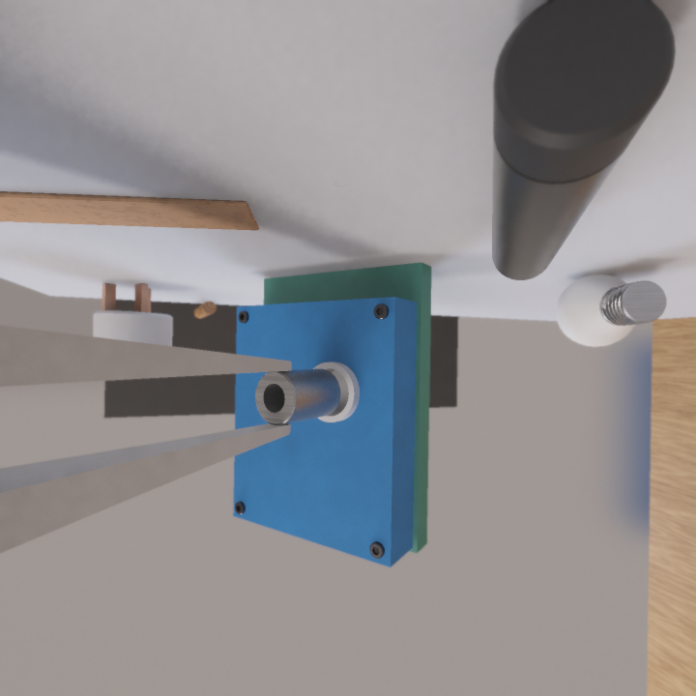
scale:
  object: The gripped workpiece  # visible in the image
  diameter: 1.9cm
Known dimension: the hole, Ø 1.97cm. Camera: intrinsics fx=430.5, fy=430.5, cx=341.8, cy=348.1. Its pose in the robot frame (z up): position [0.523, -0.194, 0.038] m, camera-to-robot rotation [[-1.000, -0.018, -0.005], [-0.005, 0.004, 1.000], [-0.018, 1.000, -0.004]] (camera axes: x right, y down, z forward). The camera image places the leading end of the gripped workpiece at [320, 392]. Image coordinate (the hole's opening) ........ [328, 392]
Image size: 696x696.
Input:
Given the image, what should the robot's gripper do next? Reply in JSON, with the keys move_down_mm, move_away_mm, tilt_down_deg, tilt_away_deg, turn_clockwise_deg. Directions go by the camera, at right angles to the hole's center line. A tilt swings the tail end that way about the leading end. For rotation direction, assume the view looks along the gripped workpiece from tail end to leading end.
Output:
{"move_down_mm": 0.3, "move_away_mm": 0.0, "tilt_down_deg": 0, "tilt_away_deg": 0, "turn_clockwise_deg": 0}

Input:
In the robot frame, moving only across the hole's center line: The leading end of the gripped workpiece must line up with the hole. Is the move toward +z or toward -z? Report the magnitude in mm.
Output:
+z, 0.3 mm

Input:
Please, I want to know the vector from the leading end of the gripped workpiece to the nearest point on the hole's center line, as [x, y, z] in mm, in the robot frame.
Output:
[0.0, 0.0, 0.3]

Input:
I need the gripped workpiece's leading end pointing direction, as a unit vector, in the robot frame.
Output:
[-0.56, 0.83, 0.00]

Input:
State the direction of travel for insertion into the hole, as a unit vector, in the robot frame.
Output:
[-0.56, 0.83, 0.00]
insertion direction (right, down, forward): [0.55, 0.01, 0.83]
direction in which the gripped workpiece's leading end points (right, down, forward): [0.55, 0.01, 0.83]
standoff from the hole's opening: 5.2 mm
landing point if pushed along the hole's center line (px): [328, 391]
